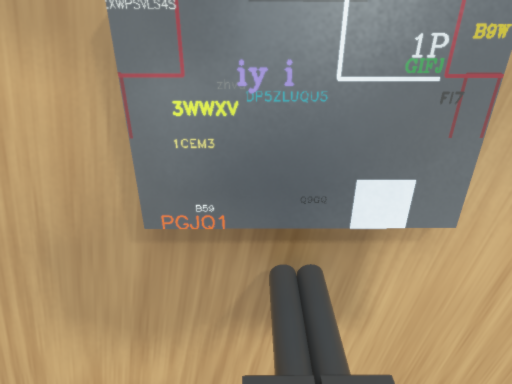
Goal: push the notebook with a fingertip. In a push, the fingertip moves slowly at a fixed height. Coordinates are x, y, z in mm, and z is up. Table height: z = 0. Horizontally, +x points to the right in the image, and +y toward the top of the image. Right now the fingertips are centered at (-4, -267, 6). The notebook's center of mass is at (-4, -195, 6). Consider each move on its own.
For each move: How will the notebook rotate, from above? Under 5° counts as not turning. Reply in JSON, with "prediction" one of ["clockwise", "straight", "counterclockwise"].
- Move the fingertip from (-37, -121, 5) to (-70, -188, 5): {"prediction": "counterclockwise"}
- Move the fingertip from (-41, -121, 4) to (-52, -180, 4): {"prediction": "counterclockwise"}
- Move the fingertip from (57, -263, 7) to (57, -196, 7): {"prediction": "counterclockwise"}
